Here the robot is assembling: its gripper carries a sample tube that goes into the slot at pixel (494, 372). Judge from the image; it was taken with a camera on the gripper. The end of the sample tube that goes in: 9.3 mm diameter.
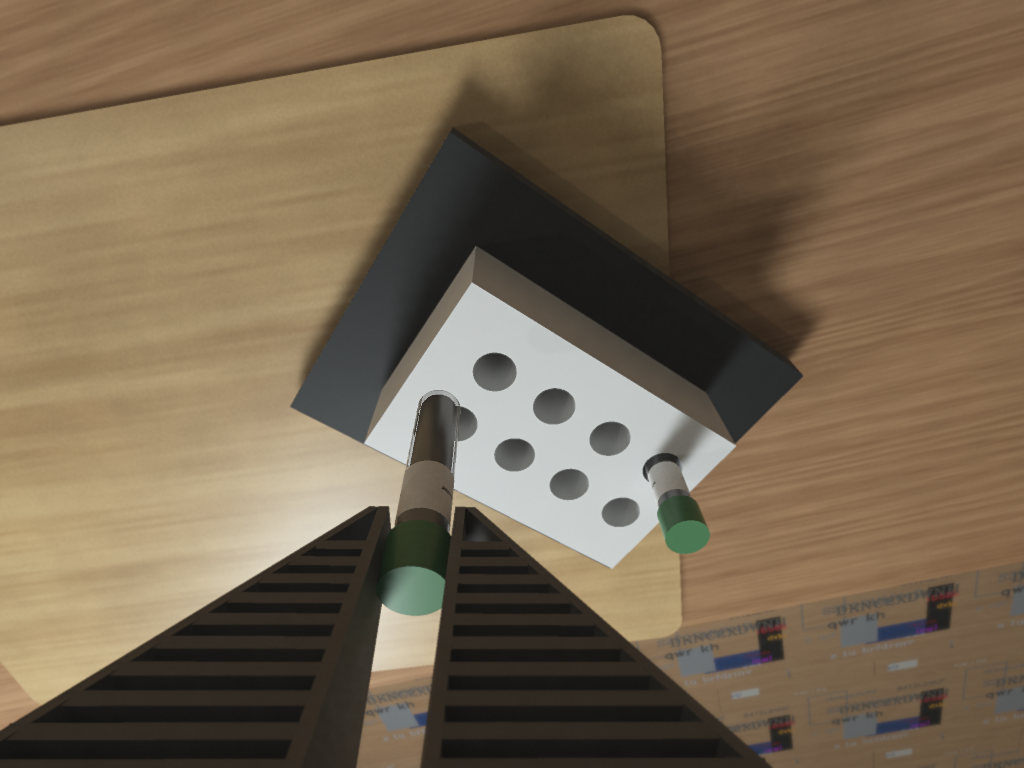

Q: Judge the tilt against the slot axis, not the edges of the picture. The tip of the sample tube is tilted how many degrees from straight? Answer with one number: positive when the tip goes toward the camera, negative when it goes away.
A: +3°
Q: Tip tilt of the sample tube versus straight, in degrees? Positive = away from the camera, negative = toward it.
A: -3°
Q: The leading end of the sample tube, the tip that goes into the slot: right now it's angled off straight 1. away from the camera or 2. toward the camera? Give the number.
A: 2
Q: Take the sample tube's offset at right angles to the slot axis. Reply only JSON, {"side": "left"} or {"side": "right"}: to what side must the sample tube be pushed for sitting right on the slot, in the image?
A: {"side": "right"}
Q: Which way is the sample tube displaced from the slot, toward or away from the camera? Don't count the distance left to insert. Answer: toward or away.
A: toward
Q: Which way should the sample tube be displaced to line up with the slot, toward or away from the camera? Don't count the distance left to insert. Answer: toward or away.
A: away
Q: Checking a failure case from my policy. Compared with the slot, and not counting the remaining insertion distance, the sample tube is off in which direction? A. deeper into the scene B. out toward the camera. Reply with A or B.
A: B
